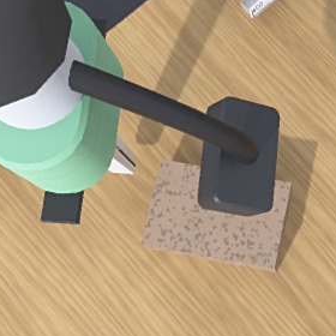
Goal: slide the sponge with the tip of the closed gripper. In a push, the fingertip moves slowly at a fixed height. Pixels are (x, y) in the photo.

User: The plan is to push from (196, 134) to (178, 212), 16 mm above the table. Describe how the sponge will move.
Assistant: It slides, and turns counterclockwise by about 30° (seen from above).
